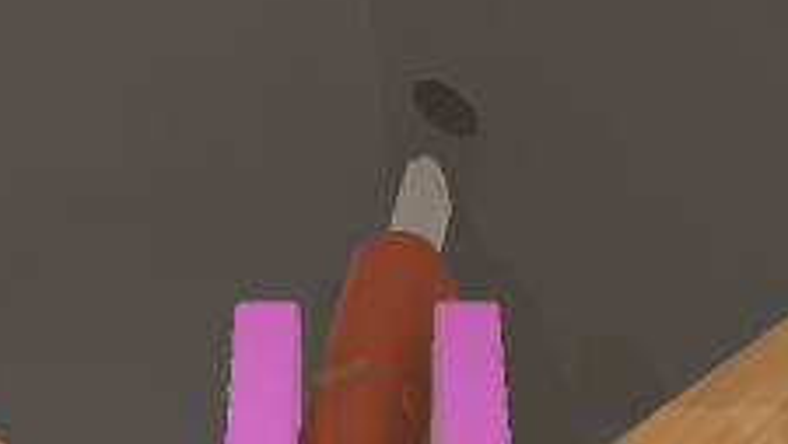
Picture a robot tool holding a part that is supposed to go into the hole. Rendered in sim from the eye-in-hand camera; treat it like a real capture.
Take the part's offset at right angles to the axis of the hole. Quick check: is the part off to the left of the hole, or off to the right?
It's off to the left.

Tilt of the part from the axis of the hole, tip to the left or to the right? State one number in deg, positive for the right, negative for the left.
7

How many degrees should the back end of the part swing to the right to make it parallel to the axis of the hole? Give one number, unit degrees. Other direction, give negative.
7

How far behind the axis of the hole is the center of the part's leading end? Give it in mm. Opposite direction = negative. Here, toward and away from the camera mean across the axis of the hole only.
5.9

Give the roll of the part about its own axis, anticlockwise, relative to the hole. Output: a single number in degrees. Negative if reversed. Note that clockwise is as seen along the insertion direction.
-20

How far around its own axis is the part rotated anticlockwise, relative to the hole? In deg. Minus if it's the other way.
-20
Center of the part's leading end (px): (432, 172)
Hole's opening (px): (445, 109)
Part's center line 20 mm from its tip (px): (391, 332)
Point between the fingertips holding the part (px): (366, 368)
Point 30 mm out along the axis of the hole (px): (437, 358)
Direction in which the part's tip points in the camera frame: [0.18, -0.56, 0.81]
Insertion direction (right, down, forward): [0.05, -0.57, 0.82]
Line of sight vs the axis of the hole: 34°
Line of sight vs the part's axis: 36°

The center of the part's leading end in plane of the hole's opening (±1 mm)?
Yes
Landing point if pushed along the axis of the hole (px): (432, 170)
